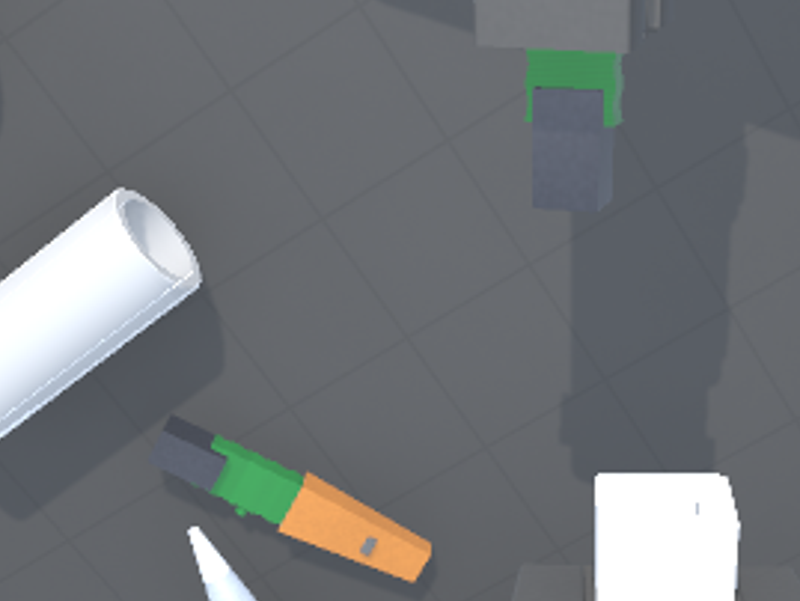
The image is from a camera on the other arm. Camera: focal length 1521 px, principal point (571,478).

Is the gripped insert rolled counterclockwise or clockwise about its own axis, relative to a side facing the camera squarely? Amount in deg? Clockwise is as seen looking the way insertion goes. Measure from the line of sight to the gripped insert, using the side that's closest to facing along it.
Clockwise, 13 deg

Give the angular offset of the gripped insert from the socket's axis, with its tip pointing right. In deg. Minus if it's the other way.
0

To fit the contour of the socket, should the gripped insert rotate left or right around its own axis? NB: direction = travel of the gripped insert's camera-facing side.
Right

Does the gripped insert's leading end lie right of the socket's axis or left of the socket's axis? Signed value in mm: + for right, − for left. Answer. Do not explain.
-9.3

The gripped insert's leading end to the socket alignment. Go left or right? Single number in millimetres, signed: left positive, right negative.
-9.3

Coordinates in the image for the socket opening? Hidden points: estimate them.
(664,501)

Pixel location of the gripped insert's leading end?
(572,204)

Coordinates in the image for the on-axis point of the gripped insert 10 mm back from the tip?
(574,89)

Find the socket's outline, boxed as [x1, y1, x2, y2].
[630, 487, 700, 515]

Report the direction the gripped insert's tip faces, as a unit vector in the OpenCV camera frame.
[-0.02, 0.93, 0.36]

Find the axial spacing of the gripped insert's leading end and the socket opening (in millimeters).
28.6 mm

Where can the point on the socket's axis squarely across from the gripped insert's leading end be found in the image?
(676,206)

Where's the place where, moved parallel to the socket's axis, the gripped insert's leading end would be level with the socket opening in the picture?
(568,499)
